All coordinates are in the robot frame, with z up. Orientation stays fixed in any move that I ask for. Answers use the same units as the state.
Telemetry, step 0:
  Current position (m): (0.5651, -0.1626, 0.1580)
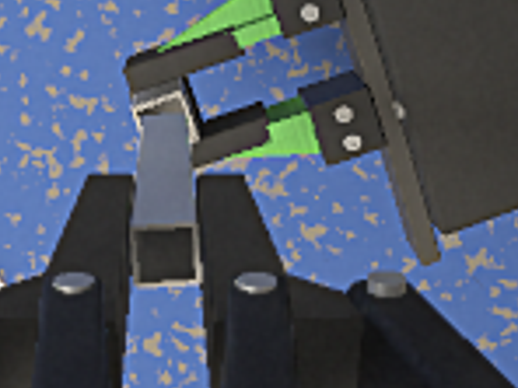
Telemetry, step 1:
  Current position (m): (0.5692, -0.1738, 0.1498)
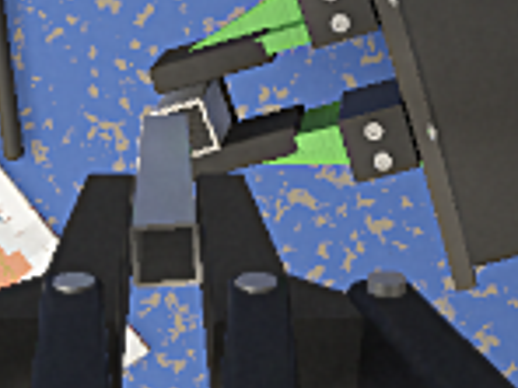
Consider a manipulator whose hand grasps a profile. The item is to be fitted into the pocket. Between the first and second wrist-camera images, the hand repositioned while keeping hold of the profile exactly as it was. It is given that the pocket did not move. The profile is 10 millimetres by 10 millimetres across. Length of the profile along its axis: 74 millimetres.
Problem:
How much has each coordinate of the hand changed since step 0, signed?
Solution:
(0.0041, -0.0112, -0.0082)

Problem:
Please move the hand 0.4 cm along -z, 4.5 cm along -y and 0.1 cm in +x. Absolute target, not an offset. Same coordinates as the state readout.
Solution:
(0.5702, -0.2188, 0.1458)
